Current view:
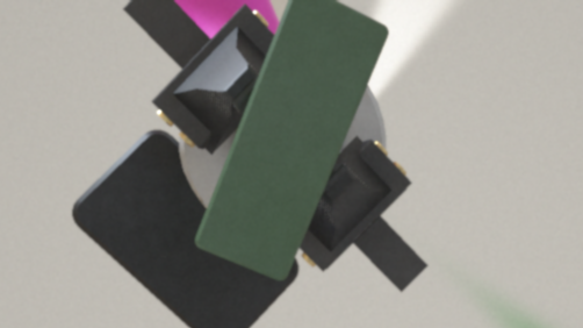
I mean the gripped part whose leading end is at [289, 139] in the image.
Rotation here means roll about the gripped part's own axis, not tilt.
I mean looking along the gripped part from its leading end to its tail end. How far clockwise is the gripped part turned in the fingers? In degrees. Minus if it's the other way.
-22

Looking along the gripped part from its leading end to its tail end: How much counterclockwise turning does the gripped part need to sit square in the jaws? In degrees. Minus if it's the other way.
-22

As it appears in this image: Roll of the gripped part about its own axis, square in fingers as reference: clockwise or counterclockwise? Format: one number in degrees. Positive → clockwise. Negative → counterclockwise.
-22
